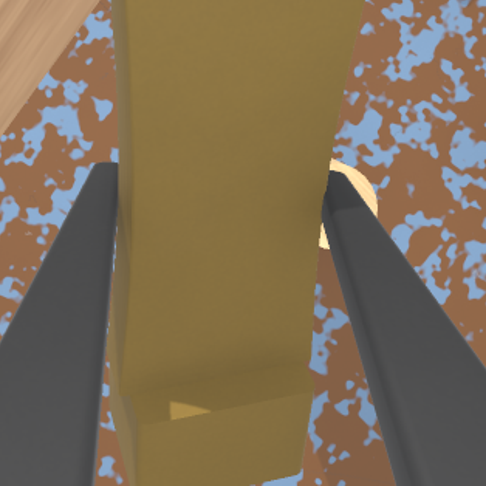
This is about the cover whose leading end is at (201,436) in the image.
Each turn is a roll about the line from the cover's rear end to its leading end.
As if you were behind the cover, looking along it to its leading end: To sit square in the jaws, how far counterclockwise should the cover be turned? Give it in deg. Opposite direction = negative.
-16
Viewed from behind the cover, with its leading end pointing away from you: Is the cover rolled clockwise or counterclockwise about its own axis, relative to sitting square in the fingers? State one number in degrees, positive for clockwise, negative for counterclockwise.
-16
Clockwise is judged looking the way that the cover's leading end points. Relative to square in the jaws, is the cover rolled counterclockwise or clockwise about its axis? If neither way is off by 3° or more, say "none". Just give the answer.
Counterclockwise
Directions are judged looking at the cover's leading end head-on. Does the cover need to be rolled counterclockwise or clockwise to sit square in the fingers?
Counterclockwise
